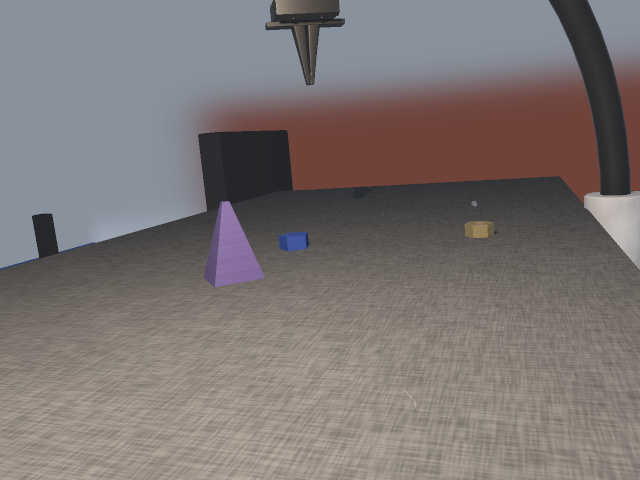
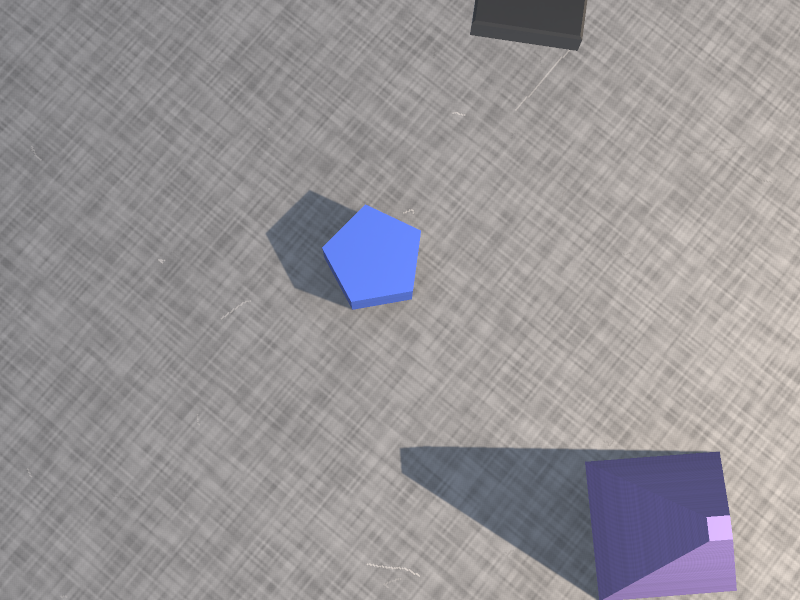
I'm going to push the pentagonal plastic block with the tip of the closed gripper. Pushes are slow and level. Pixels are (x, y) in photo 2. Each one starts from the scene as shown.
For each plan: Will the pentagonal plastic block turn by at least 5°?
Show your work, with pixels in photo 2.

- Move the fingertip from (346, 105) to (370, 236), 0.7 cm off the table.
Center of mass: (374, 259)
The line of the push goes through the center of mass.
That leaves almost no lever to turn it.
Answer: No

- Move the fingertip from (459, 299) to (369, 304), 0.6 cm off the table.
Center of mass: (374, 259)
Looking along the push, its line passes 1.8 cm left of the center of mass.
Pushing on the left turns it clockwise.
Answer: Yes

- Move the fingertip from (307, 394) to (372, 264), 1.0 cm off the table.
Center of mass: (374, 259)
The line of the push goes through the center of mass.
That leaves almost no lever to turn it.
Answer: No
